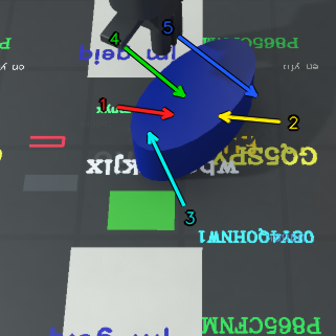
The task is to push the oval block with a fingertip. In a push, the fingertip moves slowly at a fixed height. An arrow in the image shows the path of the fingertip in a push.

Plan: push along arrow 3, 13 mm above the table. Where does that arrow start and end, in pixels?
From (183, 204) to (149, 133)

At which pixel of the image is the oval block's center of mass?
(194, 108)

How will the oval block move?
It slides, and turns clockwise by about 30° (seen from above).
